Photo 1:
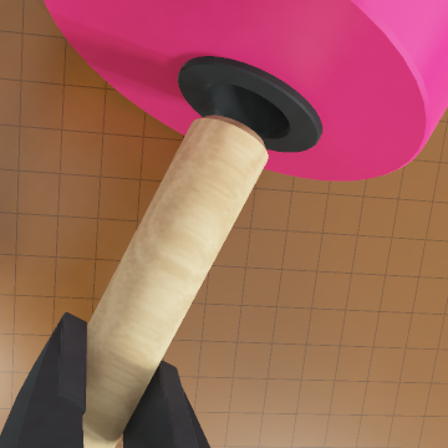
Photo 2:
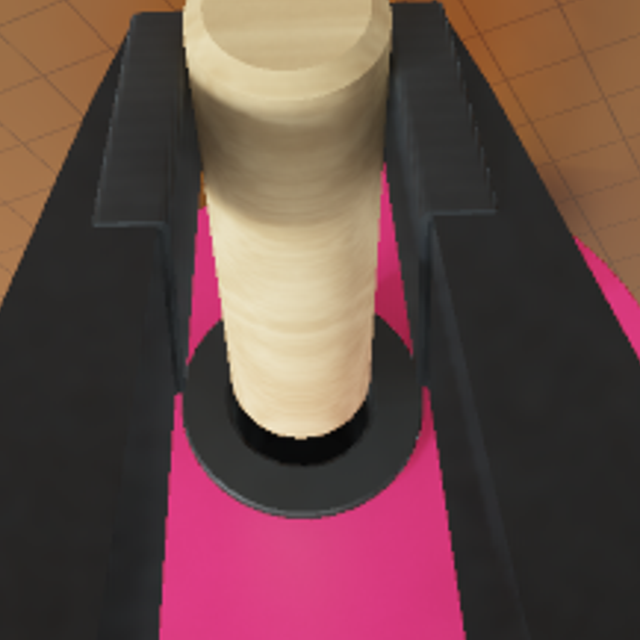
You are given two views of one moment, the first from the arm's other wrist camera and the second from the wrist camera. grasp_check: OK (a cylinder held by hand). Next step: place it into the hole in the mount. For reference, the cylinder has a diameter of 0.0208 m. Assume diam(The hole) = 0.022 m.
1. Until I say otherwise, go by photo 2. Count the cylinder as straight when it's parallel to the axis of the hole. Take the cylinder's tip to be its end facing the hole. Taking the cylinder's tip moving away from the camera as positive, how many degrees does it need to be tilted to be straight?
-3°
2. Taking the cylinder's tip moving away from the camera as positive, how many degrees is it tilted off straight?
3°
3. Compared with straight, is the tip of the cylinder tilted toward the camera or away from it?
The tip is tilted 3° away from the camera.
